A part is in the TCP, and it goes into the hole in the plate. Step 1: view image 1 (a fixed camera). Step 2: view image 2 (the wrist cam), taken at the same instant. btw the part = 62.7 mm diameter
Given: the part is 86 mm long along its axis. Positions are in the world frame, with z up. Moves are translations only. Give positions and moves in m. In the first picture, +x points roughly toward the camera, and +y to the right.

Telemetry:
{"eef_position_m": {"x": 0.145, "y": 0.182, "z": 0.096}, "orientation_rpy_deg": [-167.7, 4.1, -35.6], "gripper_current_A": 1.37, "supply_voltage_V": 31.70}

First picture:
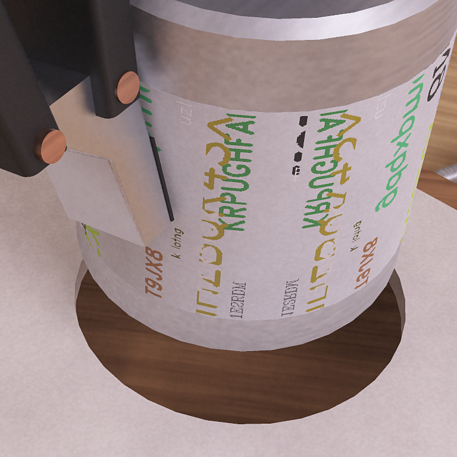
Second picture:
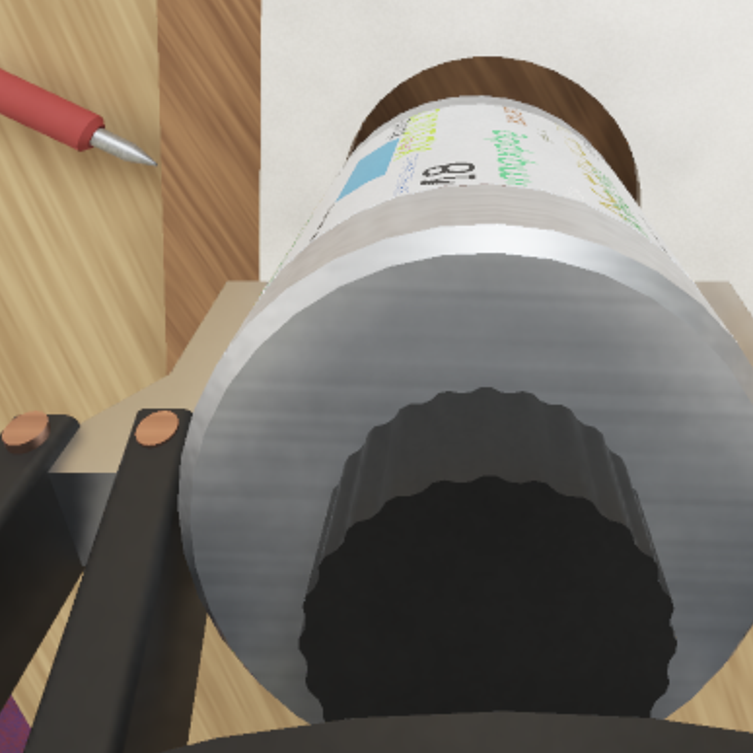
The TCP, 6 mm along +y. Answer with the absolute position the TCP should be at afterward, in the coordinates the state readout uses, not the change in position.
{"x": 0.145, "y": 0.188, "z": 0.096}
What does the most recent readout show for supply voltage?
31.70 V
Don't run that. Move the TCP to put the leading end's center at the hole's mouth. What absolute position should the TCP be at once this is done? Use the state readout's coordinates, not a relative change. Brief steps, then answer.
Now at {"x": 0.145, "y": 0.182, "z": 0.096}
Move by {"x": 0.004, "y": 0.001, "z": -0.015}
x: 0.145 + 0.004 = 0.149
y: 0.182 + 0.001 = 0.183
z: 0.096 - 0.015 = 0.081
Answer: {"x": 0.149, "y": 0.183, "z": 0.081}
